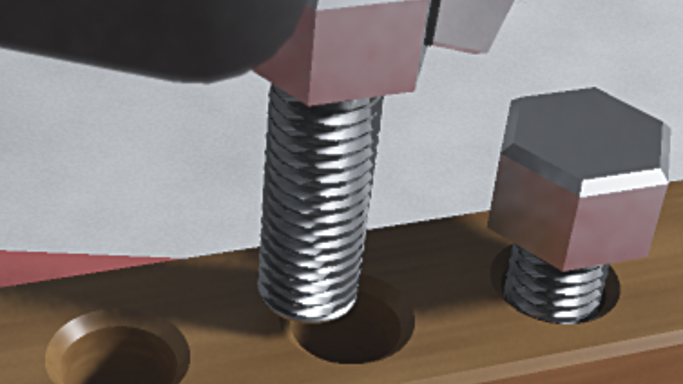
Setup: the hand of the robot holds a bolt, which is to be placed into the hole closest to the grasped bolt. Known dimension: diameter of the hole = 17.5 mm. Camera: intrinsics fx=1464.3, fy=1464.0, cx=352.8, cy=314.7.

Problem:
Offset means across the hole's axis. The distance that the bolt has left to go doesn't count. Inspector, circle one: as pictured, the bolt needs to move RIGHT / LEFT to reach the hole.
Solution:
Right
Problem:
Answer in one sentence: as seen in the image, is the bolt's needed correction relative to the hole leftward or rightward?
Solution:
Its needed correction is rightward.
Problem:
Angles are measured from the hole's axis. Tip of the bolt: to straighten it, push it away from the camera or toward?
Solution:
Toward
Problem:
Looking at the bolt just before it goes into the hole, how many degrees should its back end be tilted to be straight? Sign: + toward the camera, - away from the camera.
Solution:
-3°
